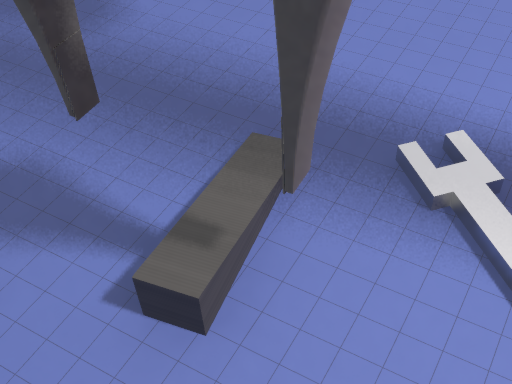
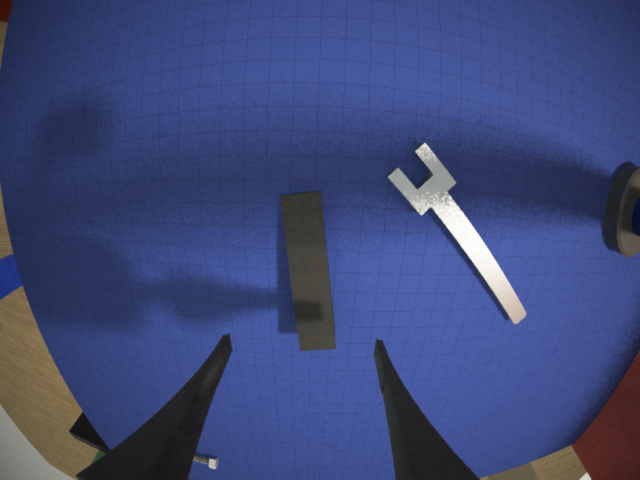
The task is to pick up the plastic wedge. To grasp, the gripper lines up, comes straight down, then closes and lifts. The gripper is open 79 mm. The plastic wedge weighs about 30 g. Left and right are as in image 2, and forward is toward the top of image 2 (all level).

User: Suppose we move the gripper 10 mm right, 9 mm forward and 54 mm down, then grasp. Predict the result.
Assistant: It's held firmly, and lifts cleanly.

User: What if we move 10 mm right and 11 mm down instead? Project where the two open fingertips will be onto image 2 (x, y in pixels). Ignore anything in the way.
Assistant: (253, 331) and (389, 334)

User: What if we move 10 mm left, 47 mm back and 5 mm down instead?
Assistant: (230, 389) and (350, 396)

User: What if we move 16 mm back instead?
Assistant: (235, 363) and (371, 368)
